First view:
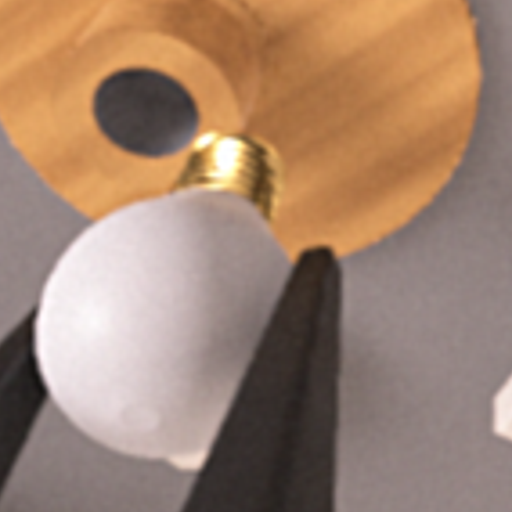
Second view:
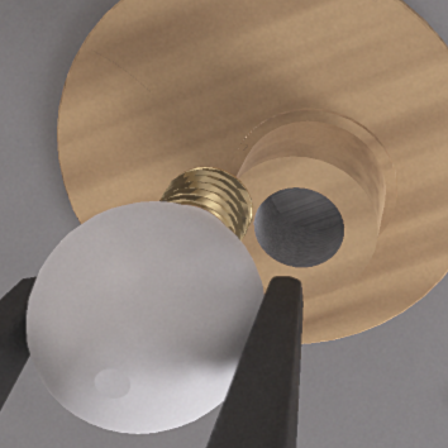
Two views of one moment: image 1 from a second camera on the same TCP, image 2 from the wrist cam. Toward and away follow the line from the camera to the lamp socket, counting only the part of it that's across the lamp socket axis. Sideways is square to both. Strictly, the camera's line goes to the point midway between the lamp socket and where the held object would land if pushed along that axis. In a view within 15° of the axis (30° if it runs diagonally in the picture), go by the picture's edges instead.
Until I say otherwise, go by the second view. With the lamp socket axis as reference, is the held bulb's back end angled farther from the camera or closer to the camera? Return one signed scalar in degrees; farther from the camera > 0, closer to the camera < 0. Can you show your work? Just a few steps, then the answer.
If it were straight, the held bulb would be seen about 30° from end-on
It's seen about 30° from end-on
Its back end leans 30 - 30 = 0°
So: 0

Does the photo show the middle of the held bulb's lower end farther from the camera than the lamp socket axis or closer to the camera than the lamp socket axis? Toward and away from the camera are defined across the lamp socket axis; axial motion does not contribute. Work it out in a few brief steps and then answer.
The second view: leading end at (209, 204), lamp socket at (299, 228)
The first view: leading end at (237, 170), lamp socket at (145, 113)
Let g be the gap along the axis, d the offset away from the second view's camera, and s the offset to the right in the second view
s ≈ -14.5 mm
In the second view it looks 0.8 mm out along the axis: 0.5 g + 0.86 d + 0.07 s = 0.8
In the first view it looks 1.4 mm out along the axis: 0.57 g - 0.76 d + 0.3 s = 1.4
Solving: g = 7.3 mm, d = -2.1 mm
So: closer

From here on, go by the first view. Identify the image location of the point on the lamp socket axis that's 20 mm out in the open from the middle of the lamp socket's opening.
(99, 194)

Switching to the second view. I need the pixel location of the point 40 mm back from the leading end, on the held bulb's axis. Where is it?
(127, 356)

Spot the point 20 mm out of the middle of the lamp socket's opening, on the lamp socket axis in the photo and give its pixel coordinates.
(276, 293)

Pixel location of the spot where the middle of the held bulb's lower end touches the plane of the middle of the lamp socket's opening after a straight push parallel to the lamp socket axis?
(221, 184)

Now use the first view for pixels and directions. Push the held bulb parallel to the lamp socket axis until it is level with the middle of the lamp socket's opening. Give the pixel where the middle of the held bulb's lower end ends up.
(248, 142)
